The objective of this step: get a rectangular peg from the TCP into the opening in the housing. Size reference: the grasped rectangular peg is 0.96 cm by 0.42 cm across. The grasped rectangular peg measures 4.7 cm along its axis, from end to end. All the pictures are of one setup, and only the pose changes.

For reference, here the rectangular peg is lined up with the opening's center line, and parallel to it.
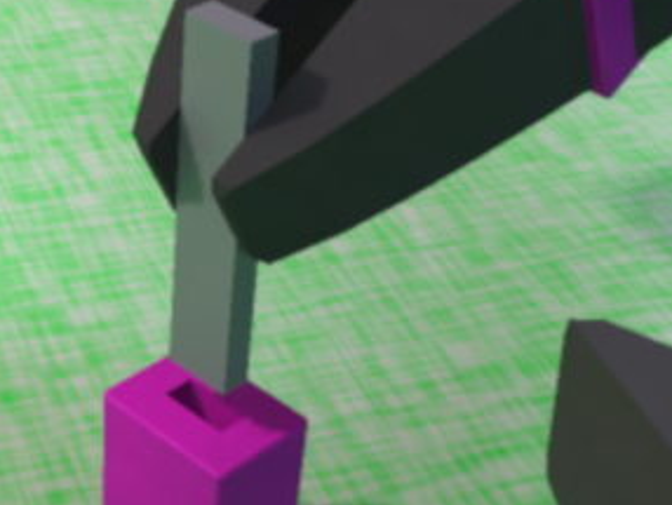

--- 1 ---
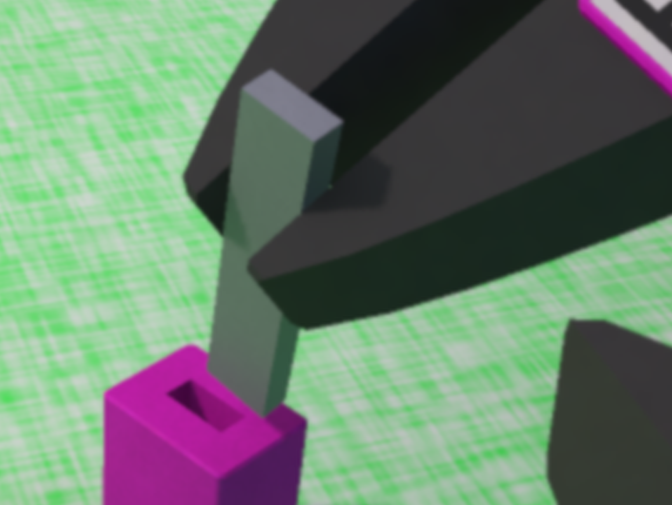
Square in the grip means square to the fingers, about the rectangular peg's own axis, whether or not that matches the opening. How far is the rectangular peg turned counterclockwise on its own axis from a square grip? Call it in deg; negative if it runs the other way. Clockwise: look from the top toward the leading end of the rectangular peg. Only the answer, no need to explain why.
13
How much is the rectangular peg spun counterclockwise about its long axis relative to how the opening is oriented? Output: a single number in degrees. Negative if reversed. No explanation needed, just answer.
1
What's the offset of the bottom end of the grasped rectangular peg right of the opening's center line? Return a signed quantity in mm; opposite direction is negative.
4.8
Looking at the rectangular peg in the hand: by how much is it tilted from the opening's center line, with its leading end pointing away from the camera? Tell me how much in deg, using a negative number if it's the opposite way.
15
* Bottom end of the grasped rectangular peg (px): (245, 385)

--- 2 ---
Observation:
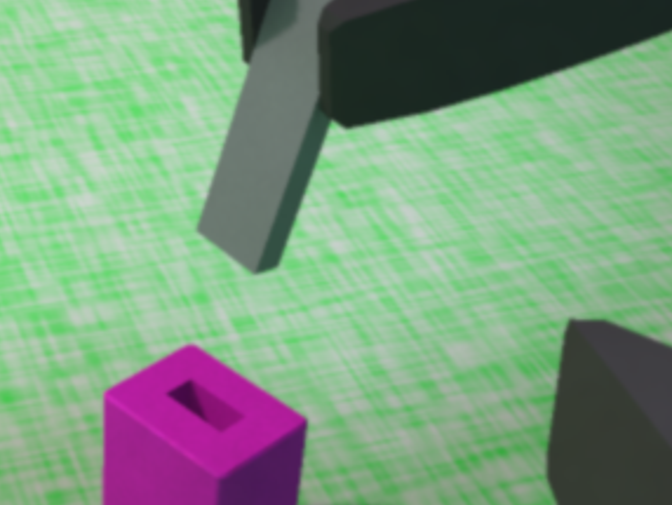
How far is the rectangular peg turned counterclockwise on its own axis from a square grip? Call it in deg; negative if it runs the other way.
0
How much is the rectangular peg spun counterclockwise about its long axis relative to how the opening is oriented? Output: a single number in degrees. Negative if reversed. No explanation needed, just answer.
0
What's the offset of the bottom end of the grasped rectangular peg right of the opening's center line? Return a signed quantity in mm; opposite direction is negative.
2.4
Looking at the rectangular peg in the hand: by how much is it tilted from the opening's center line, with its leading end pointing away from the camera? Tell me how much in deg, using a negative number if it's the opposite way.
-5
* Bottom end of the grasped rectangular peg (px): (236, 249)

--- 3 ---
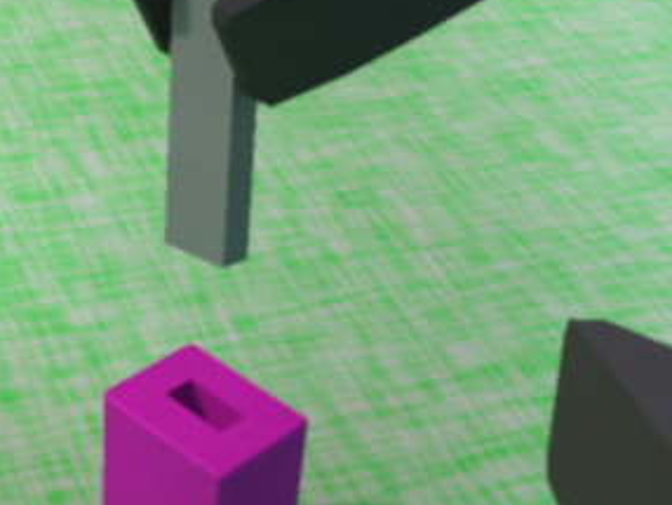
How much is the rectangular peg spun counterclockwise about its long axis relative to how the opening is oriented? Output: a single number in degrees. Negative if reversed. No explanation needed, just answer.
0
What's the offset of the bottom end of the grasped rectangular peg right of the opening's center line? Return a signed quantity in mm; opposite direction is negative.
-1.2
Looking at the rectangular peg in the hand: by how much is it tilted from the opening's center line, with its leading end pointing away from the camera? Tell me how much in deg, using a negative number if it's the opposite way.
-10
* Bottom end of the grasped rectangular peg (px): (205, 251)

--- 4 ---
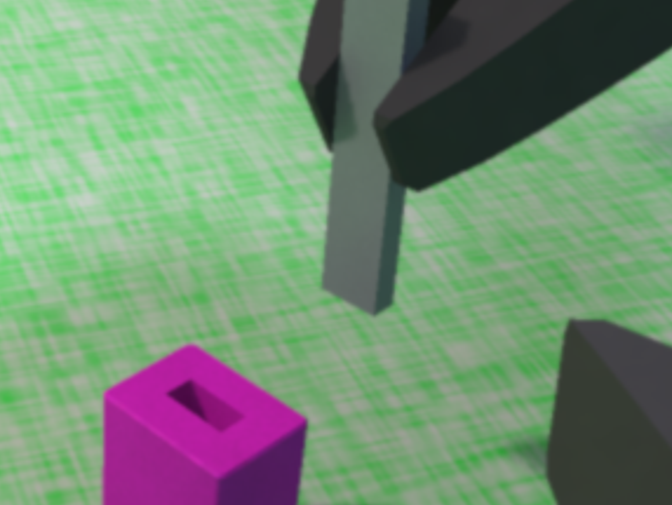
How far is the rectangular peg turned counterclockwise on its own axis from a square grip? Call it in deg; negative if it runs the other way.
0
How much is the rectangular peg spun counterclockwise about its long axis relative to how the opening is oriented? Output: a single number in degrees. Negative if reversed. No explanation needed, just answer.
0
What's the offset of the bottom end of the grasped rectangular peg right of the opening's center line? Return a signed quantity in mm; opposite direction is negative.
18.5
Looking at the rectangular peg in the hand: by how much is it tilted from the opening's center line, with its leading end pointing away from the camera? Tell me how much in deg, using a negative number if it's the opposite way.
-2
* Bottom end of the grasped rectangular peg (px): (356, 296)

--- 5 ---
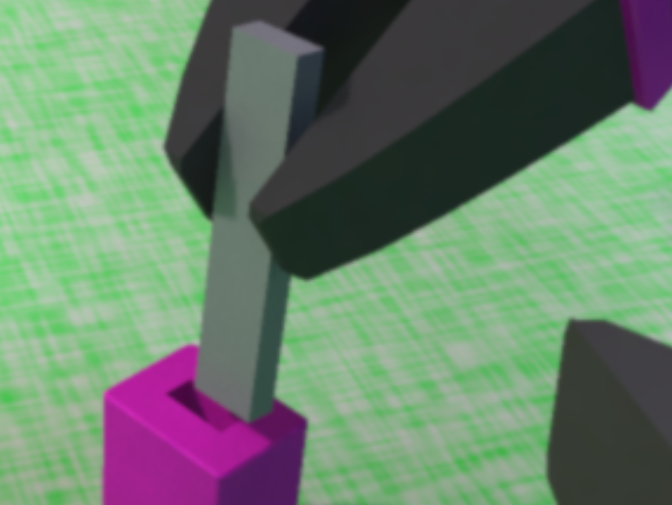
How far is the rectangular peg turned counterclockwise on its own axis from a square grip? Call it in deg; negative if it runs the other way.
0
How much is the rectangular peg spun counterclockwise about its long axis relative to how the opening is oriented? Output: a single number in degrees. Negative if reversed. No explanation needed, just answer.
-2
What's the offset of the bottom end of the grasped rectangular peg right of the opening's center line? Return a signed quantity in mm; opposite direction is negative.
3.4
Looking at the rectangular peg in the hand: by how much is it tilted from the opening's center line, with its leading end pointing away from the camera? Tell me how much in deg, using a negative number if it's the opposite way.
-6
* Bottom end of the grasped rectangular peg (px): (233, 399)

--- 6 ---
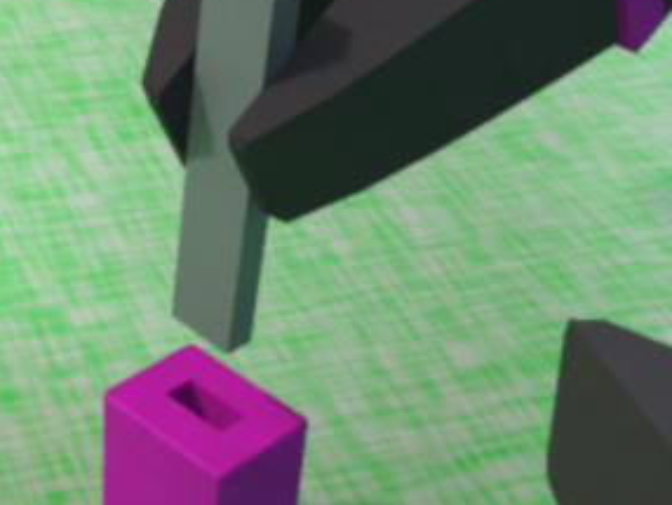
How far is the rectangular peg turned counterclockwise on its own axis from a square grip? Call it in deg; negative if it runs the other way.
0
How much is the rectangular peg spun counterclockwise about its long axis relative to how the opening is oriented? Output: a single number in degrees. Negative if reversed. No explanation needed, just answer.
0
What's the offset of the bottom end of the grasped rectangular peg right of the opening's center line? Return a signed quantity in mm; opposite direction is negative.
0.0
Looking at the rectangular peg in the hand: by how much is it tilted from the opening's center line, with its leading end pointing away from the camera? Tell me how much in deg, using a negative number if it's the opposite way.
2
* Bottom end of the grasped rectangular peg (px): (210, 328)

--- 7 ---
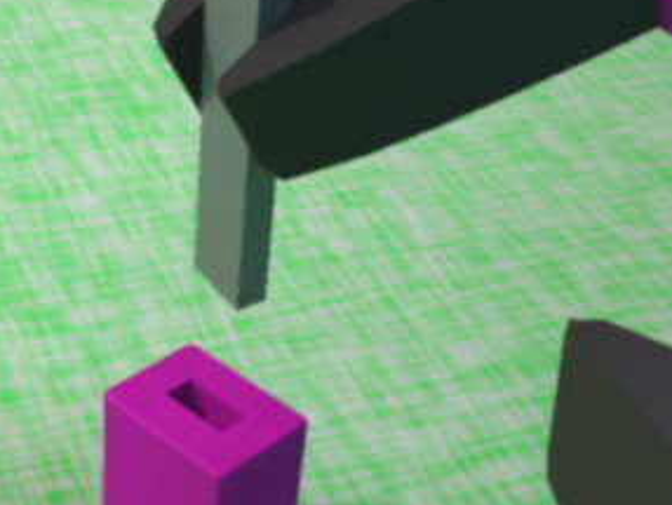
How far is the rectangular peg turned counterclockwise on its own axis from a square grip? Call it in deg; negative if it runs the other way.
0
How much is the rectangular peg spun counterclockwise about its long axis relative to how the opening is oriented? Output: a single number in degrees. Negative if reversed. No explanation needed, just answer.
-13
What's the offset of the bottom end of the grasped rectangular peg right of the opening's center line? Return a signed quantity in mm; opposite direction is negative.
1.9
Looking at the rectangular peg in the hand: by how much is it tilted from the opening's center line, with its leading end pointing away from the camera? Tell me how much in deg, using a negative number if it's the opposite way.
4
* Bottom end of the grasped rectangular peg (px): (229, 283)
